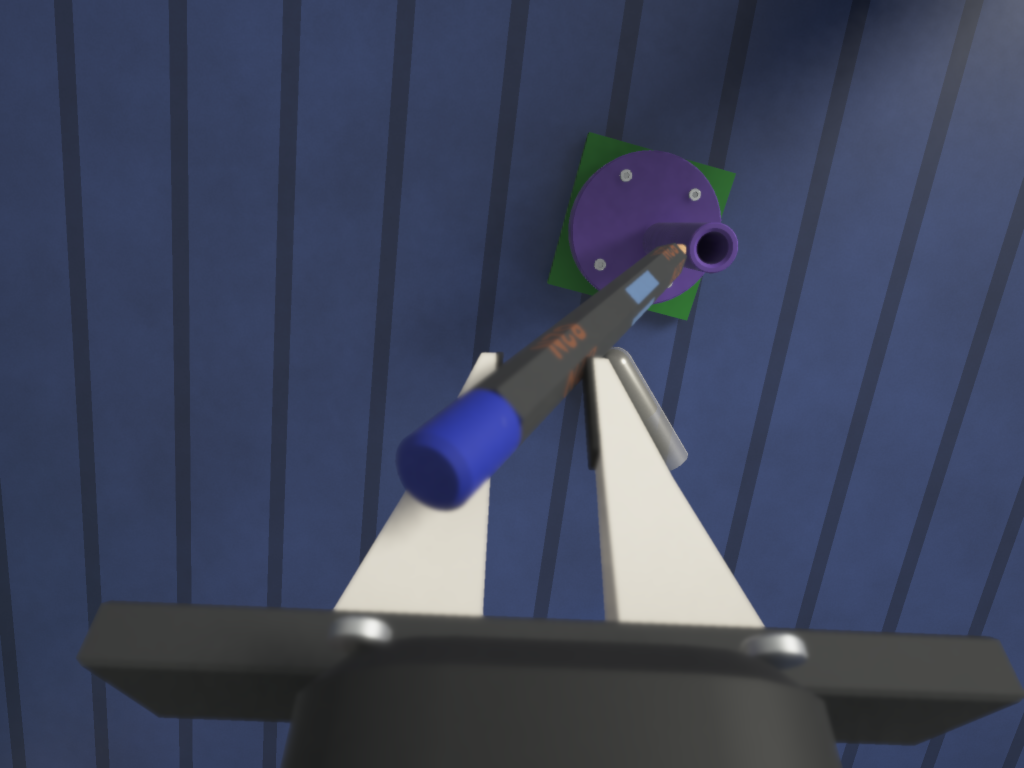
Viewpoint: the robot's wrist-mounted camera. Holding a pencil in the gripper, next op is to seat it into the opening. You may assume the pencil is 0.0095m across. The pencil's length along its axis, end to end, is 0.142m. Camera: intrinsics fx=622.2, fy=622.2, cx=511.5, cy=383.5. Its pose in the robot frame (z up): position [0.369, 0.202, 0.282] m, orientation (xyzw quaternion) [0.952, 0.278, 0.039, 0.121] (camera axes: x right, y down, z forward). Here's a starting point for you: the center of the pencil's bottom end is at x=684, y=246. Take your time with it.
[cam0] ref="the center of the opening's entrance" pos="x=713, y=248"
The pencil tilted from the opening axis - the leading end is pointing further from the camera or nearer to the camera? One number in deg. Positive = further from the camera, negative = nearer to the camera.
+24
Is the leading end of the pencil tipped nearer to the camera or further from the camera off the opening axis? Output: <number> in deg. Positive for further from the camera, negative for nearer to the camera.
+24
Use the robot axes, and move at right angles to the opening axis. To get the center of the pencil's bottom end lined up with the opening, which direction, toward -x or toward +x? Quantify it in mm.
9.6 mm +x
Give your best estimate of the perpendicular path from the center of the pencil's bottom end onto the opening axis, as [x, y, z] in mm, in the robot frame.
[9.6, 5.2, 0.0]
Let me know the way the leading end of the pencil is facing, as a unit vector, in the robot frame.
[0.29, 0.34, -0.89]
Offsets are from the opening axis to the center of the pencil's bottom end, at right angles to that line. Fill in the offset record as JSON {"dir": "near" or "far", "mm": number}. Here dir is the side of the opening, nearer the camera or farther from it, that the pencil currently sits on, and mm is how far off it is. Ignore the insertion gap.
{"dir": "near", "mm": 10.9}
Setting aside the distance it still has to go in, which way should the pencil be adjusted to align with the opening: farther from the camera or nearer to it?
Farther
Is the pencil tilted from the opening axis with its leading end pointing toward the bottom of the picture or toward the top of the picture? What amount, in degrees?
11 degrees up
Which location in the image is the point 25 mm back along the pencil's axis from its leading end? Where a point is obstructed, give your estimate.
x=666, y=262
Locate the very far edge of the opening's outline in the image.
x=729, y=250
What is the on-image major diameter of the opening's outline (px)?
34
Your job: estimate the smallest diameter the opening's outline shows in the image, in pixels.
31
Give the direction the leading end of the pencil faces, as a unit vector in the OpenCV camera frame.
[0.42, -0.36, 0.83]
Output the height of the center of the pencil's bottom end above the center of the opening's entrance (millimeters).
6.9
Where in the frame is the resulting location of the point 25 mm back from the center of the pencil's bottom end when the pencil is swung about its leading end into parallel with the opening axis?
x=711, y=249
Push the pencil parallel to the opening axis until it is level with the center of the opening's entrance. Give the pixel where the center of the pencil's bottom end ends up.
x=678, y=245
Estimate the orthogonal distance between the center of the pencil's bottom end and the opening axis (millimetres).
10.9
